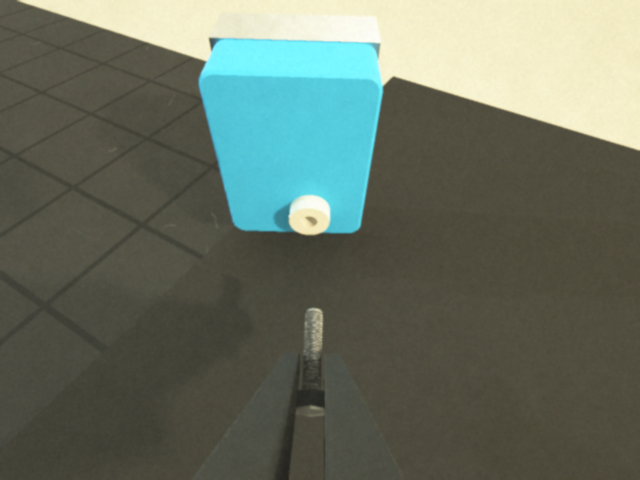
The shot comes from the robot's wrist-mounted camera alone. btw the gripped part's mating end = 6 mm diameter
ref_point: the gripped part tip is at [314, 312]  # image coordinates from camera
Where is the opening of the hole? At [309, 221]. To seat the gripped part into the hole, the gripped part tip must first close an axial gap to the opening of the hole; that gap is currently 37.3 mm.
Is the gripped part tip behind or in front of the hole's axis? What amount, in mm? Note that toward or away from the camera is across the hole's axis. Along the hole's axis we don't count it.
5 mm behind
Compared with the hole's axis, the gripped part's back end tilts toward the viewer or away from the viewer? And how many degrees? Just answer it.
0°
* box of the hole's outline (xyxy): [301, 216, 317, 227]
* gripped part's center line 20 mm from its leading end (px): [311, 371]
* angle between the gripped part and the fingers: 40°
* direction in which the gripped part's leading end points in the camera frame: [0.02, -0.78, 0.63]
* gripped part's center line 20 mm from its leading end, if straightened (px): [312, 371]
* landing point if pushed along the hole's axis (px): [316, 230]
